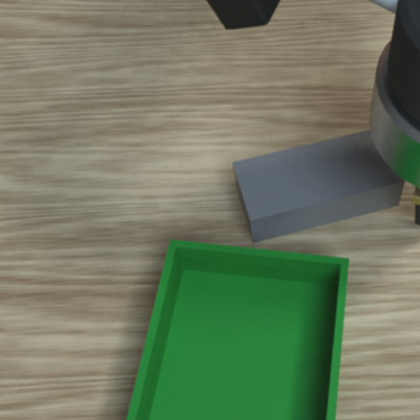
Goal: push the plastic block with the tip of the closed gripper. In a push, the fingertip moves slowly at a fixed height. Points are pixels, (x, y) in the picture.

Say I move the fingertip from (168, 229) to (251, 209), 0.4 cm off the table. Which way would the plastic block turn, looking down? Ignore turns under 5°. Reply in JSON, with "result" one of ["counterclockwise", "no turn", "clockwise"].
{"result": "no turn"}
